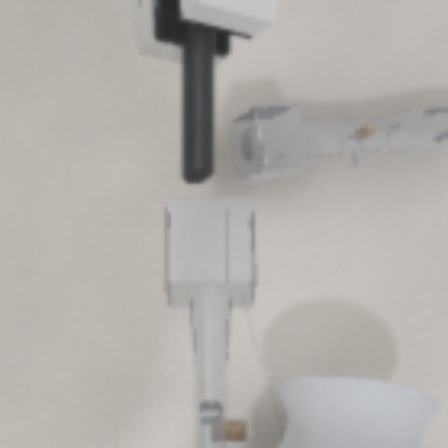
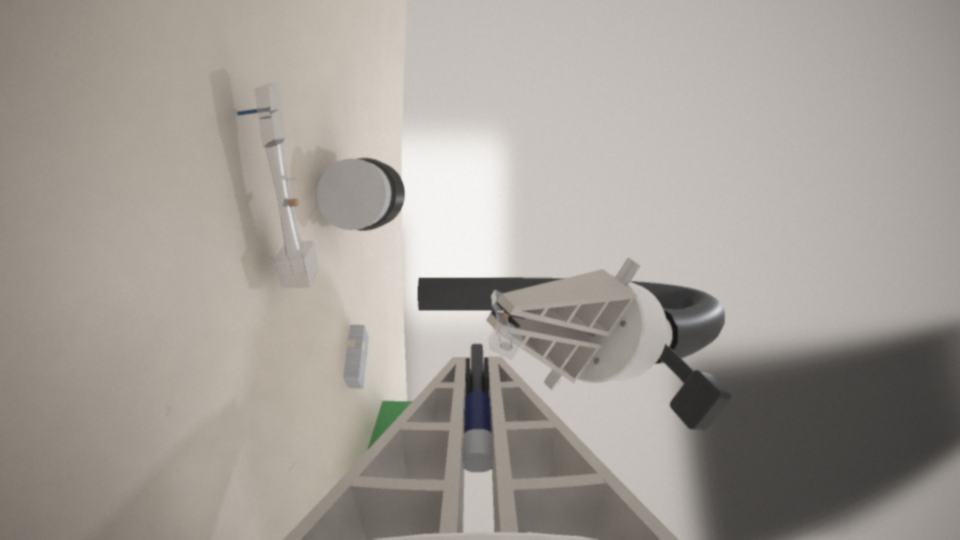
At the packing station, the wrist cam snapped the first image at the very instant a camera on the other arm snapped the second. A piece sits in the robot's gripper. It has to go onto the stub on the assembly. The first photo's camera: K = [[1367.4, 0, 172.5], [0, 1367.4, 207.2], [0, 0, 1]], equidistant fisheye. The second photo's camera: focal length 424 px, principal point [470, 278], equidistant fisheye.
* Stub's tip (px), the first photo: [197, 179]
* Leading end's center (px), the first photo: [210, 212]
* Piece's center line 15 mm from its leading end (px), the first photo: [210, 327]
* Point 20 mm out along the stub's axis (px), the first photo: [196, 317]
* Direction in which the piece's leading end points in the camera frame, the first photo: [0.01, -0.94, 0.33]
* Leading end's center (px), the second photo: [506, 346]
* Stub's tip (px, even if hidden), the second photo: [476, 346]
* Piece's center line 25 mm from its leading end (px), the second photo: [503, 323]
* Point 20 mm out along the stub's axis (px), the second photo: [476, 326]
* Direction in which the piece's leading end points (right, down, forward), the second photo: [-0.01, 0.33, -0.94]
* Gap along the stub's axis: 10 mm
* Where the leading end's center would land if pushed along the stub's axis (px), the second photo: [507, 357]
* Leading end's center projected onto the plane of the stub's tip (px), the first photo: [210, 139]

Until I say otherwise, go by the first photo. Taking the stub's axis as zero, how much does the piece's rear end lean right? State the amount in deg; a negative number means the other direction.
0

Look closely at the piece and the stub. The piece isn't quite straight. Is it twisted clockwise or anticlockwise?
anticlockwise

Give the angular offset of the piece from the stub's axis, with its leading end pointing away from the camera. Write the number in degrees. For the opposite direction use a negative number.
0

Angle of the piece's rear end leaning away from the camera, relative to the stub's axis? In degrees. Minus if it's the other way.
0

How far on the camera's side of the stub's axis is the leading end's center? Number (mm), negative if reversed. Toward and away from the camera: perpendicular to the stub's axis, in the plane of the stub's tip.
15

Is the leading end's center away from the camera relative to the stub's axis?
No

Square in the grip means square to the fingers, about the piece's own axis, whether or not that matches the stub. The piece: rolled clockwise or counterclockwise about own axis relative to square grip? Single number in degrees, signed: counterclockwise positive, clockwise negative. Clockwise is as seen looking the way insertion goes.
0
